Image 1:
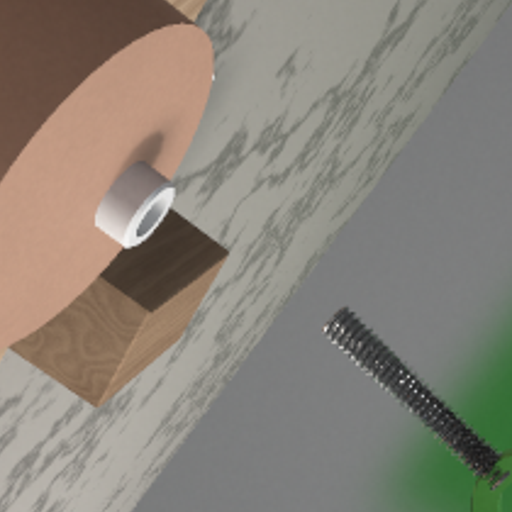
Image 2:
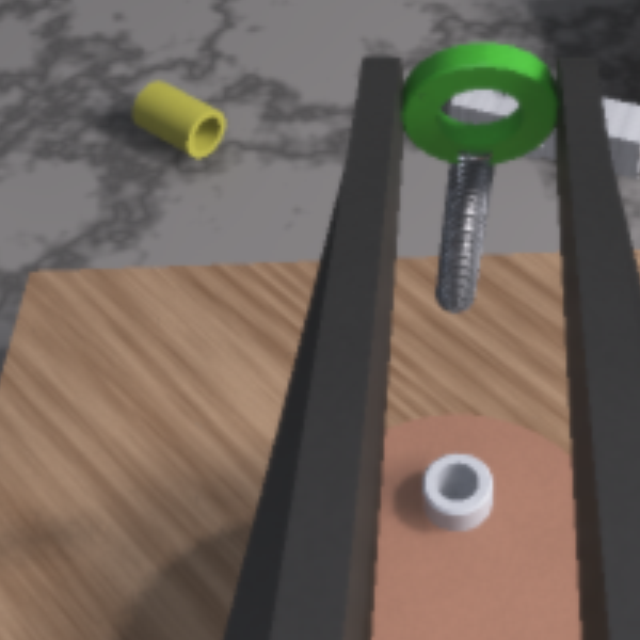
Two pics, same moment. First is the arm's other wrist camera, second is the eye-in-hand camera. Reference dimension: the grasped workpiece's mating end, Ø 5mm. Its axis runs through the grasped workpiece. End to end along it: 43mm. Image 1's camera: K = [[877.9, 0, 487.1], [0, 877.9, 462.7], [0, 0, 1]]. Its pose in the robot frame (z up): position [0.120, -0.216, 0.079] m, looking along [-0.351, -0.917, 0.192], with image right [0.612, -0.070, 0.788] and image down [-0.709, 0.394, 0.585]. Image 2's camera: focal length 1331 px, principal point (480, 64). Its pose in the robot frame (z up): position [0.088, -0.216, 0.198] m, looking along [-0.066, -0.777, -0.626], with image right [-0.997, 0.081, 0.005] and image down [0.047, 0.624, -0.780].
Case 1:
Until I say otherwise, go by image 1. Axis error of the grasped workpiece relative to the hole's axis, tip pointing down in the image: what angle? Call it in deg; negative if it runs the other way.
-6.7

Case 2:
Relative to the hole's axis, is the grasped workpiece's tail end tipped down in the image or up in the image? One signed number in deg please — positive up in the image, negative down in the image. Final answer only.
-6.7

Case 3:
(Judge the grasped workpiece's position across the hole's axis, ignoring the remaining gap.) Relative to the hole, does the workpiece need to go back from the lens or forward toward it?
Forward toward the lens, 10.7 mm.

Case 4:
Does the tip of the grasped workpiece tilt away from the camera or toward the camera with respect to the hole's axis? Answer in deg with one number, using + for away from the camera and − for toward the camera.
6.8

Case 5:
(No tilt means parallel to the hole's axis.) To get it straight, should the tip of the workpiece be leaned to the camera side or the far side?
Lean it 6.8° to the camera side.
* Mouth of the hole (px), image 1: (152, 217)
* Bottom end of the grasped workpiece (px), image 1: (334, 318)
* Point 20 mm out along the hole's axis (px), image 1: (300, 327)
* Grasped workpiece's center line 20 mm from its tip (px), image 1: (447, 425)
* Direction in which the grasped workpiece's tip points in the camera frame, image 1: [-0.72, -0.69, -0.08]
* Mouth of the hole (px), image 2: (457, 481)
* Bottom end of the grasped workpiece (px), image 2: (454, 297)
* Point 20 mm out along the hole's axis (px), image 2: (456, 381)
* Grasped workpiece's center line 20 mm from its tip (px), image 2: (467, 198)
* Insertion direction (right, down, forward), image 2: [0.00, 0.78, 0.63]
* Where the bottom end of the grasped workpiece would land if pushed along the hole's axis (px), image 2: (456, 408)
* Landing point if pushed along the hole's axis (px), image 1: (187, 208)
